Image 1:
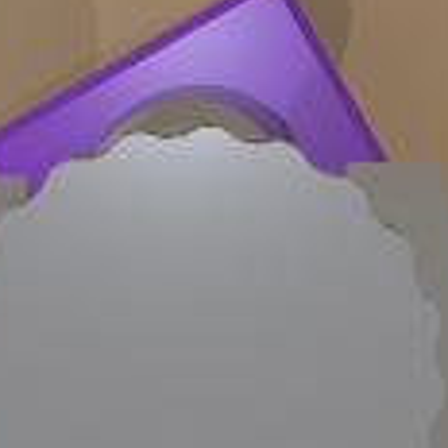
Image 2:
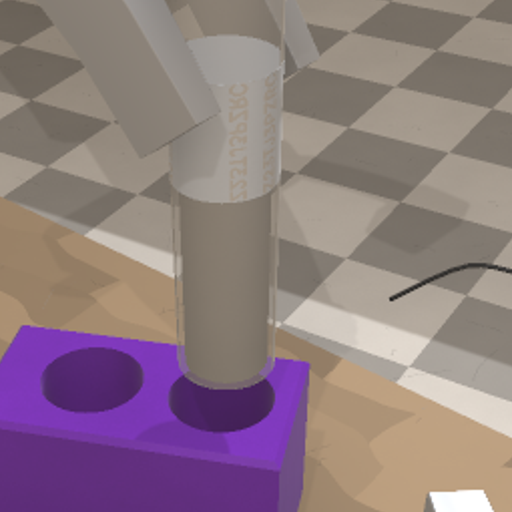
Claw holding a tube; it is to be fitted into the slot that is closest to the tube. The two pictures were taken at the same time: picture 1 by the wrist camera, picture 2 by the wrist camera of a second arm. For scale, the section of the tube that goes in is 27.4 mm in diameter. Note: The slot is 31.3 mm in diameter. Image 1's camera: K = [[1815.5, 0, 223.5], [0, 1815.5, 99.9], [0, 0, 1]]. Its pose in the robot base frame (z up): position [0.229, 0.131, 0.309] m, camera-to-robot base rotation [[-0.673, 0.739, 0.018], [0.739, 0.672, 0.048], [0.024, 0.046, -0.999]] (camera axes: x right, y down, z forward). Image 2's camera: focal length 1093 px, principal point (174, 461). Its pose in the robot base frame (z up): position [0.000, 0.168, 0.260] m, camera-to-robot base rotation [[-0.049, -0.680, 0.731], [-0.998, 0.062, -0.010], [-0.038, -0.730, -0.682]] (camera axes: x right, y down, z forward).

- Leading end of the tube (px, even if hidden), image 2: (226, 362)
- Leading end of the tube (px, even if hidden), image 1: (187, 201)
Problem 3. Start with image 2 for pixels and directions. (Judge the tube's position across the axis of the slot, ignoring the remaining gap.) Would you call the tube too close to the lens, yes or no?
No
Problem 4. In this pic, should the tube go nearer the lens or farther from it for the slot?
Nearer
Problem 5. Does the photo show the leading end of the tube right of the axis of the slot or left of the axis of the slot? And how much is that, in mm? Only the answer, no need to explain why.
Right, 2 mm
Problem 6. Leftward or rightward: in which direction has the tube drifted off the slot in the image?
Rightward
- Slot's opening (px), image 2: (221, 397)
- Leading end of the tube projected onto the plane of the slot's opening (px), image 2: (226, 394)
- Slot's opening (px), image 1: (200, 195)
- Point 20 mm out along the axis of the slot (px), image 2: (220, 341)
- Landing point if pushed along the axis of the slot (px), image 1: (187, 193)
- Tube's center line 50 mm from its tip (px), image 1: (189, 250)
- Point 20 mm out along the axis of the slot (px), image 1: (202, 211)
